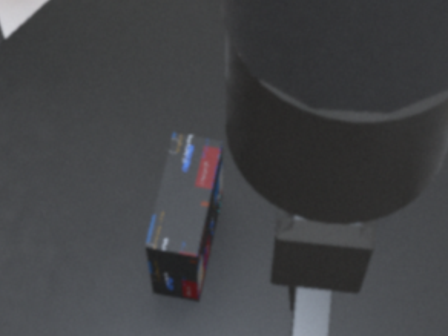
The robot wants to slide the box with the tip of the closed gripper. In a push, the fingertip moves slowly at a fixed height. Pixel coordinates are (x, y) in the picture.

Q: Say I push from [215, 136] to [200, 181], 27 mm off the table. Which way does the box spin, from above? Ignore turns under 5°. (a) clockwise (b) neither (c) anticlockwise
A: b
